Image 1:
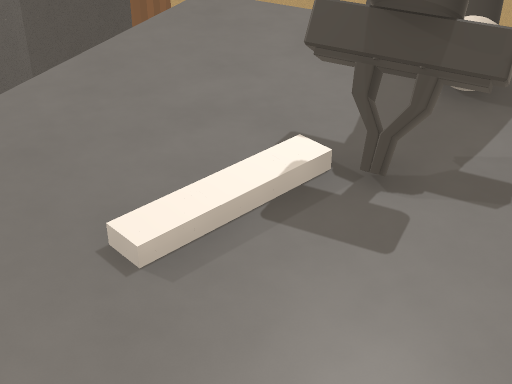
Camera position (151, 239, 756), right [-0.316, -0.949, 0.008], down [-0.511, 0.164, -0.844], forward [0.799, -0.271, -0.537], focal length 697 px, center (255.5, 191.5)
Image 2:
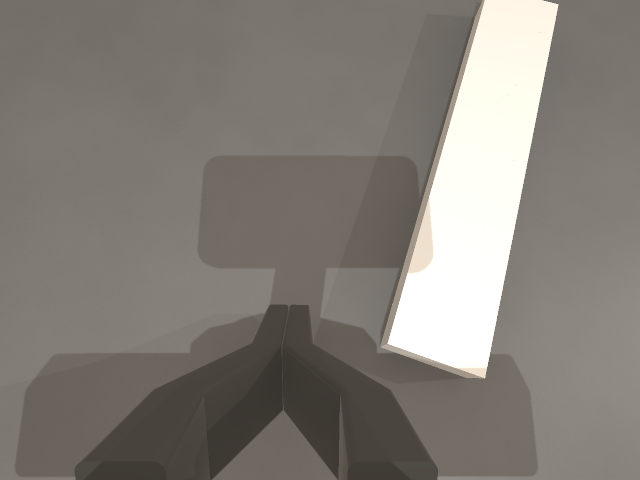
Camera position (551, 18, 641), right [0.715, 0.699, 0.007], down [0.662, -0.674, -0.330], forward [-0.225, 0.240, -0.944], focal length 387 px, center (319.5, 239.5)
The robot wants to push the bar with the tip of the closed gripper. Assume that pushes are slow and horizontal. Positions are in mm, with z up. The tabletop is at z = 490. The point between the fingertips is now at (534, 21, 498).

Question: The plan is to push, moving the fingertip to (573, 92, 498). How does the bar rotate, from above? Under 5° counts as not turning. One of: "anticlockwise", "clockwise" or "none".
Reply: anticlockwise
